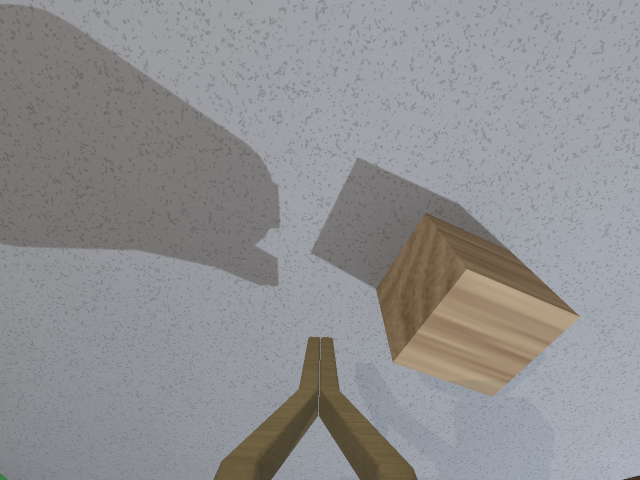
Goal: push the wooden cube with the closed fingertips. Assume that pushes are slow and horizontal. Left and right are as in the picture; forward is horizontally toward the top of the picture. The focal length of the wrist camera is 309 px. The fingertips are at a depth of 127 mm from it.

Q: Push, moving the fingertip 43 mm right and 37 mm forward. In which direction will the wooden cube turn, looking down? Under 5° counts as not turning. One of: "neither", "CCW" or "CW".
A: CW
